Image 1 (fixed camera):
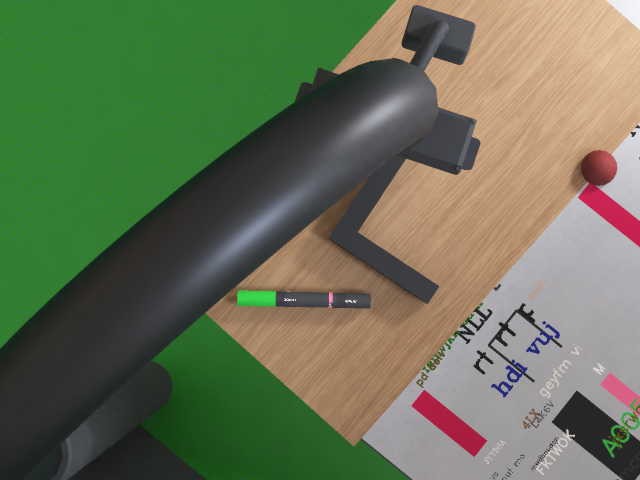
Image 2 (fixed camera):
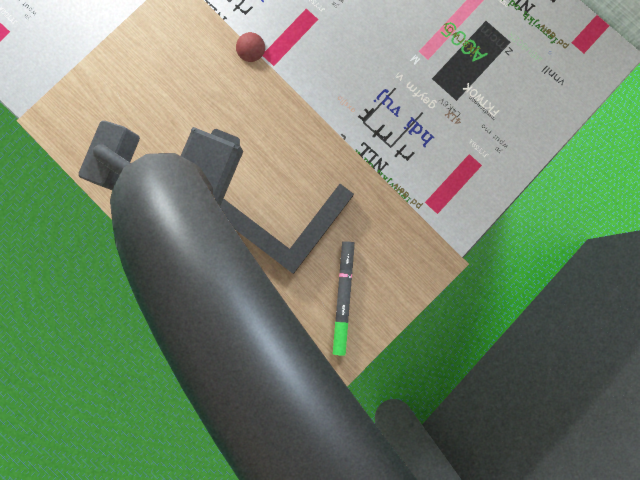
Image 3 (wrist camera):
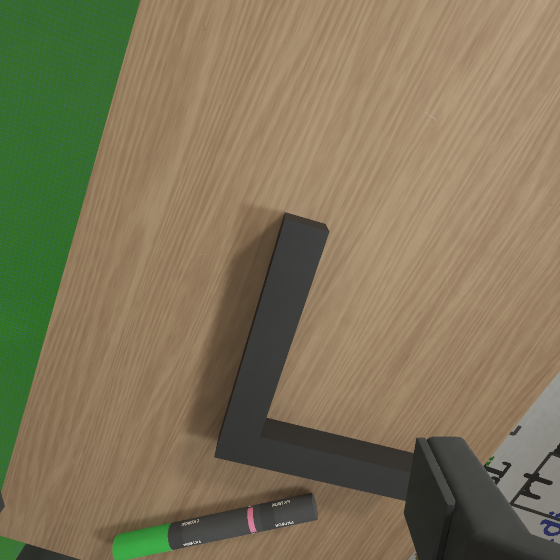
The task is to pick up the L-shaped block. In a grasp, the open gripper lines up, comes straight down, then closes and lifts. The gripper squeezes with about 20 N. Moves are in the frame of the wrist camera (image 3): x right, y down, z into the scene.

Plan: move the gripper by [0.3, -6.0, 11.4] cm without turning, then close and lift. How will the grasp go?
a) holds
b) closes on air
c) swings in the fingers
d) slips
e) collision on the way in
a

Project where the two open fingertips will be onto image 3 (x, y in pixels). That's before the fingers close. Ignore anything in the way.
[155, 251] and [344, 255]

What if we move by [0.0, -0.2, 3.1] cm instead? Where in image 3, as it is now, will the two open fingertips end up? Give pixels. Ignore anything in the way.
[65, 414] and [377, 420]

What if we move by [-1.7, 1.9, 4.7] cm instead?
[43, 458] and [319, 463]

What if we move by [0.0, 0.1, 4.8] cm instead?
[91, 406] and [365, 411]

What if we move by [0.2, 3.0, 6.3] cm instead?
[114, 468] and [362, 473]
